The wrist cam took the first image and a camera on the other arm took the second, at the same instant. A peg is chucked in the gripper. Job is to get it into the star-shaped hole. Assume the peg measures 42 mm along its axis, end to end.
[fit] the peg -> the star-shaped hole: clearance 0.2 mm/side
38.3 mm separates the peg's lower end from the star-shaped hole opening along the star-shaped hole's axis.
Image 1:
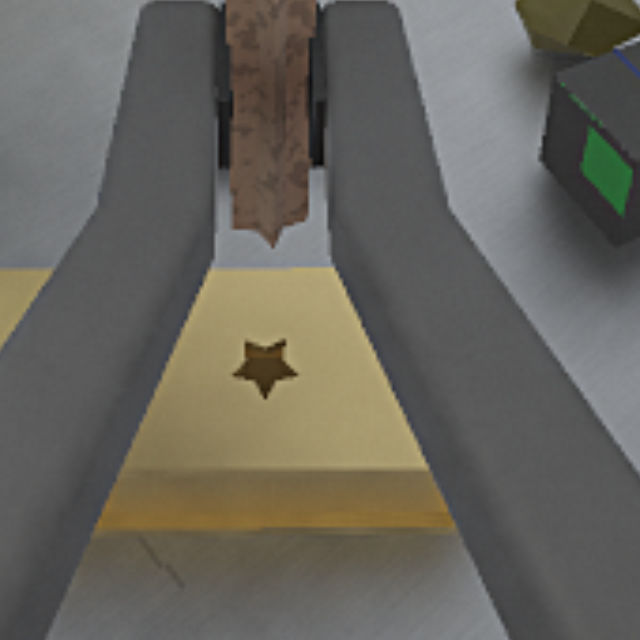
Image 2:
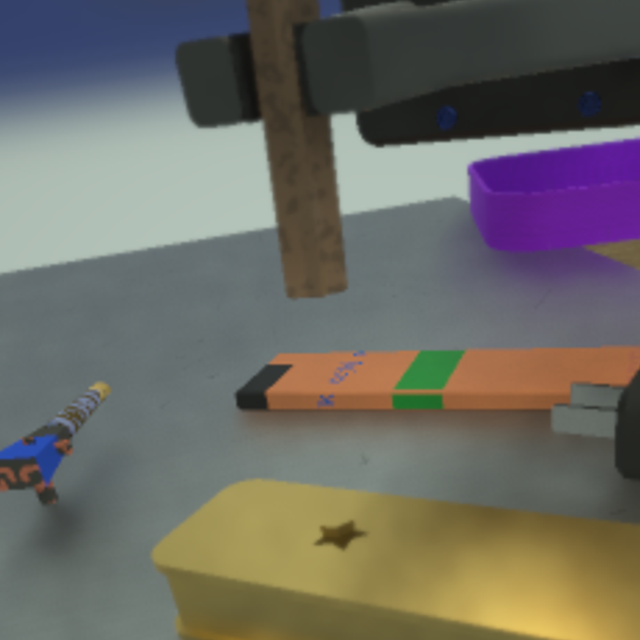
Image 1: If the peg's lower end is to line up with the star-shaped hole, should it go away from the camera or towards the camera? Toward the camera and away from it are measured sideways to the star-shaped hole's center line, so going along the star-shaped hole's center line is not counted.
Away
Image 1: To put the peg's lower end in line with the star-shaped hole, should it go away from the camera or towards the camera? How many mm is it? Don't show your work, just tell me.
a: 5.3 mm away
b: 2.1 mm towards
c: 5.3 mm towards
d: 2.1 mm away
a
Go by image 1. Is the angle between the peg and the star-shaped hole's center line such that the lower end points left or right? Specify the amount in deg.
0°
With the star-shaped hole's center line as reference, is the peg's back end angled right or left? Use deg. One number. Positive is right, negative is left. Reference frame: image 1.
0
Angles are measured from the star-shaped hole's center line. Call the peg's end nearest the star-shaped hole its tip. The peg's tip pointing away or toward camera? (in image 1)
away
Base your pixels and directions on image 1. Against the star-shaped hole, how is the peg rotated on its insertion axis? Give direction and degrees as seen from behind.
Anticlockwise 7°
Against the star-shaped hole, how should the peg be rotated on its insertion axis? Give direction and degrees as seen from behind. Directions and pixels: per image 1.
Clockwise 7°
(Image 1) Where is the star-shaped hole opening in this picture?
(265, 365)
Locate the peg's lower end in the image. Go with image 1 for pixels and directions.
(267, 216)
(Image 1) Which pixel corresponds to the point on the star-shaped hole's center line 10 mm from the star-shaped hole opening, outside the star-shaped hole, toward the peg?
(265, 321)
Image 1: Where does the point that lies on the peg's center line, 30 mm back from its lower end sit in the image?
(268, 48)
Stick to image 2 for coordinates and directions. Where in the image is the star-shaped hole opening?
(339, 534)
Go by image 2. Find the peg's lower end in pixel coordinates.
(315, 294)
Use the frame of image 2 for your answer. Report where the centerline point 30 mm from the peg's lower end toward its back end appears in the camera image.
(286, 52)
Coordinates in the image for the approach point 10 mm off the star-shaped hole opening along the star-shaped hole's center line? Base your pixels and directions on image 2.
(330, 482)
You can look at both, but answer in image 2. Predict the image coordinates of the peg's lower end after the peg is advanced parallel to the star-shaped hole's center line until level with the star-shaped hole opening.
(353, 519)
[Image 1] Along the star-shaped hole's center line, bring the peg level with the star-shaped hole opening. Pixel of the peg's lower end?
(266, 401)
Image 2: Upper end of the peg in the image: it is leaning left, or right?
right
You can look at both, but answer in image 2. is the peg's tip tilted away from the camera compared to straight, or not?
no
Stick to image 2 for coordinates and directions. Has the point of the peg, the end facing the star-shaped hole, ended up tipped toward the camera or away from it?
Toward the camera
